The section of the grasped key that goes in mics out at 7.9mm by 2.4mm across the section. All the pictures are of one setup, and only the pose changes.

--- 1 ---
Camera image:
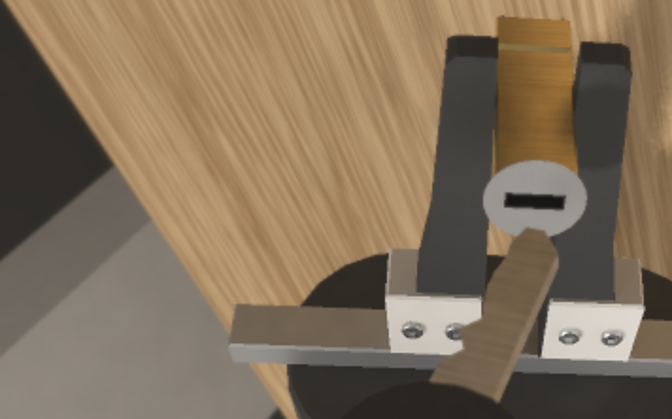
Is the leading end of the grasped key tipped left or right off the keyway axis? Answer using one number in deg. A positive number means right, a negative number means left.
20
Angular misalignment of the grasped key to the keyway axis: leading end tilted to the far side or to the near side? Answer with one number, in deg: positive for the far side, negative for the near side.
2
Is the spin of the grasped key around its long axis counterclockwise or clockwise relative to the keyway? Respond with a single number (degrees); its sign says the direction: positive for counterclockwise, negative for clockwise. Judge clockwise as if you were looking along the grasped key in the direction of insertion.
9
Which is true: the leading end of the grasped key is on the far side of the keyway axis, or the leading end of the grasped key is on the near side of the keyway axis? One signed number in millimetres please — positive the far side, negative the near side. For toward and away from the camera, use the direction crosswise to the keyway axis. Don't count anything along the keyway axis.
-3.8
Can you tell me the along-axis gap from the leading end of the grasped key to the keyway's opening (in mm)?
9.6

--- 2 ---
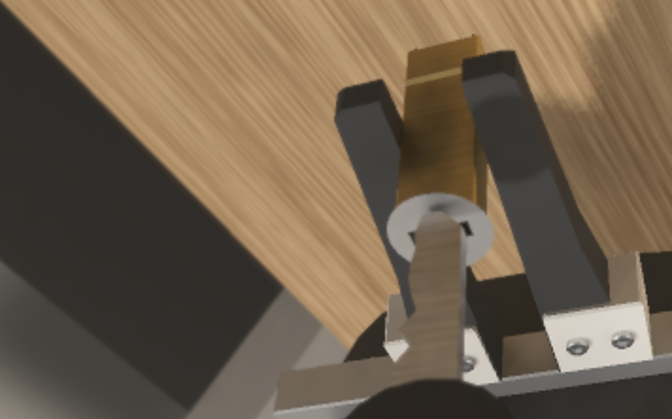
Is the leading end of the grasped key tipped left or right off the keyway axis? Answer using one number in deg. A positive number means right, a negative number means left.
0
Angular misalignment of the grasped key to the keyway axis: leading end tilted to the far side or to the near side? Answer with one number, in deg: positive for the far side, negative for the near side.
0
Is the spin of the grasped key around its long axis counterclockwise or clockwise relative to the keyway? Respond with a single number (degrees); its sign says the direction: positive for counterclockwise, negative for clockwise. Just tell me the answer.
-1
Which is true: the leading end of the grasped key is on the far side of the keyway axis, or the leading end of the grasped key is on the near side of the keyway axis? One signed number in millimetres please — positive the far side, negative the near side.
-3.6
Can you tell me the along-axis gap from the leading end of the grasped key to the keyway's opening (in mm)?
1.1

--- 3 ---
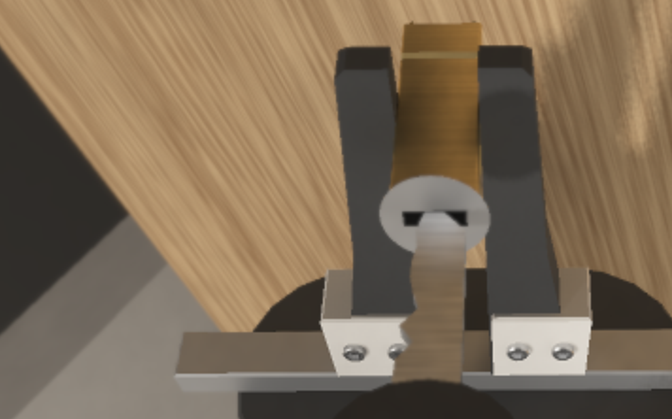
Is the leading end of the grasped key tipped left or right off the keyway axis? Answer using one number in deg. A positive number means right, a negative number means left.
0
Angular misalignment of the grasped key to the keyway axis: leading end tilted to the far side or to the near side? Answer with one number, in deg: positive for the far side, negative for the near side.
0
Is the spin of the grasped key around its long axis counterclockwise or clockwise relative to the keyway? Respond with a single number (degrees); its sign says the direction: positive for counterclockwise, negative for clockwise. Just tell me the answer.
0
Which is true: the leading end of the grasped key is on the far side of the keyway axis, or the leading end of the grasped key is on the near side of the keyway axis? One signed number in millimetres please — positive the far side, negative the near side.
0.0
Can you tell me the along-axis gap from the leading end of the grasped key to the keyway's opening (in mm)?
0.2

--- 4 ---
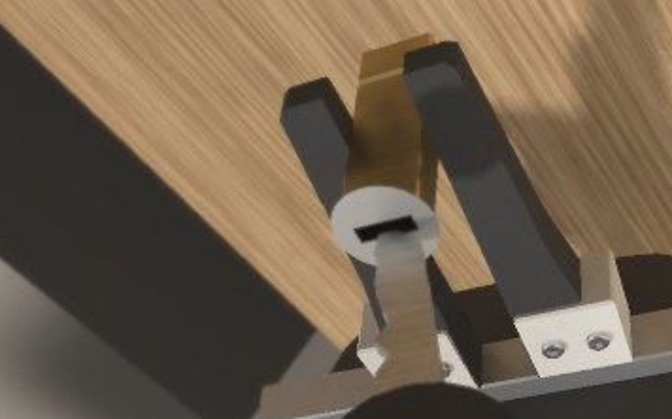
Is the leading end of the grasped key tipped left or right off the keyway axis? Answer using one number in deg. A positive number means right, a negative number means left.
-9
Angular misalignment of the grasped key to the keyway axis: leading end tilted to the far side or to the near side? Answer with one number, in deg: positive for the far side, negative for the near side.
4
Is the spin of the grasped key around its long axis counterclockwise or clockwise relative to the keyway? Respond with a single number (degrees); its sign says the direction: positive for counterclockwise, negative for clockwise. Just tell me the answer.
-11
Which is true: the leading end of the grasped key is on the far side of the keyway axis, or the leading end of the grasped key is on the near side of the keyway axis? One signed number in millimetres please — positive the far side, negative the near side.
1.2
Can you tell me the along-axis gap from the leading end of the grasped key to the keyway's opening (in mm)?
0.4

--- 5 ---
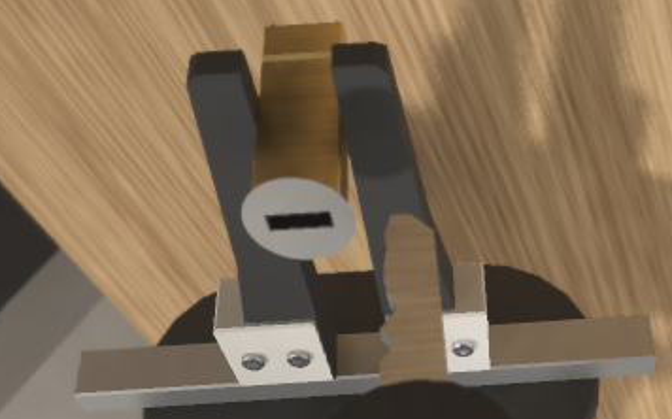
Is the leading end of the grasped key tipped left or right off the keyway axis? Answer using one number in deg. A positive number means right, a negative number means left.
-3
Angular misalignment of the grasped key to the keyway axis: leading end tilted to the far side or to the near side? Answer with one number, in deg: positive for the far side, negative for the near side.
1
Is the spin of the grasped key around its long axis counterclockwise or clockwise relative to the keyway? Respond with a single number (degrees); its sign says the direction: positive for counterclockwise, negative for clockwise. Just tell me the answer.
-3
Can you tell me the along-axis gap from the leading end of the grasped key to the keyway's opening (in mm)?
0.2

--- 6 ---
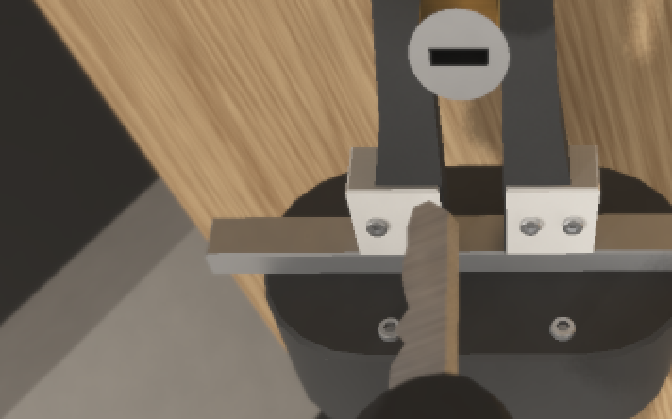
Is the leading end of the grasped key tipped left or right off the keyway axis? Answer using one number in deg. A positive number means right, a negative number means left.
-1
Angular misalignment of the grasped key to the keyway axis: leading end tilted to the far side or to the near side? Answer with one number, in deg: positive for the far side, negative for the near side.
-2
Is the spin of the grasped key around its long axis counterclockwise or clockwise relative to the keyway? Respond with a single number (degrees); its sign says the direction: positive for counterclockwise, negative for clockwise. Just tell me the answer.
29
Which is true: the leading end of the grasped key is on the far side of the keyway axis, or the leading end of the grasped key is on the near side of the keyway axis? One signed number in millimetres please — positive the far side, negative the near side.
0.9
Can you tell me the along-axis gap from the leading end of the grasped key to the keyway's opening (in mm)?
27.3

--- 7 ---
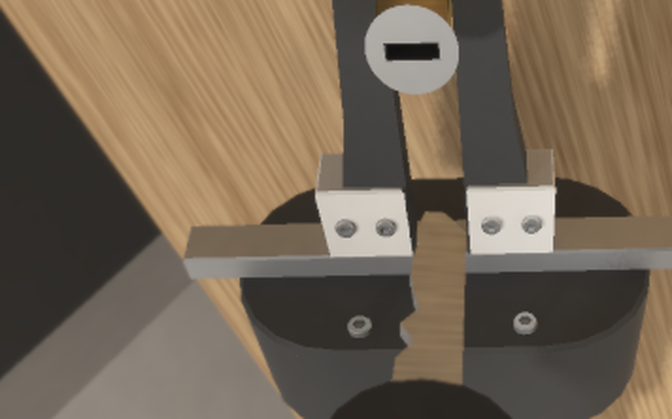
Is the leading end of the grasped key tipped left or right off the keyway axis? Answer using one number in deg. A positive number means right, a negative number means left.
0
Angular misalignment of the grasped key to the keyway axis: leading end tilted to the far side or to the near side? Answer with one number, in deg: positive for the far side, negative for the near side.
-4
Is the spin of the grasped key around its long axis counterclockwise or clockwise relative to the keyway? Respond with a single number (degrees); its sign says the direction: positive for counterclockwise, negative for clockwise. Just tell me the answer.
-6
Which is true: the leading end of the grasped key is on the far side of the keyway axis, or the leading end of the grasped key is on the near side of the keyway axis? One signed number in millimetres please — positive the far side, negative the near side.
-1.7
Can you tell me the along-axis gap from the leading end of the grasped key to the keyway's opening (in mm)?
36.4

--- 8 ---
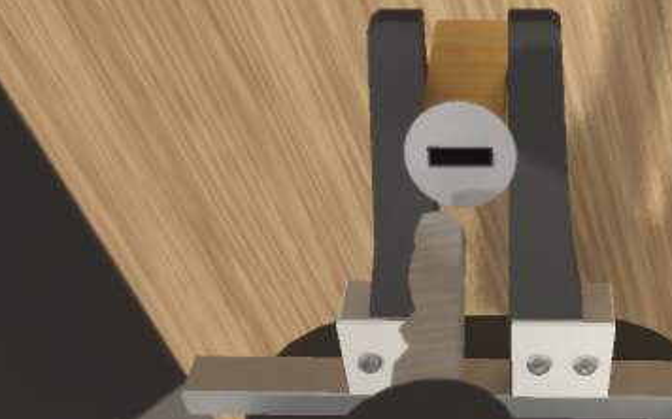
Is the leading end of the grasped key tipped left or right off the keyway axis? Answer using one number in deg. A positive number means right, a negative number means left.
-4
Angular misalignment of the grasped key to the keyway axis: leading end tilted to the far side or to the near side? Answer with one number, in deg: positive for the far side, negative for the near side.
-13
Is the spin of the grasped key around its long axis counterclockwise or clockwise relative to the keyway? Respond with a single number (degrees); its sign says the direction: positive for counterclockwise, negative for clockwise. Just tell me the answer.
11
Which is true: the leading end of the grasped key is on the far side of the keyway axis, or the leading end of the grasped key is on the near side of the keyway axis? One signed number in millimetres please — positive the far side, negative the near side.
6.3
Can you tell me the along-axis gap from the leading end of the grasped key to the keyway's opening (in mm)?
4.5
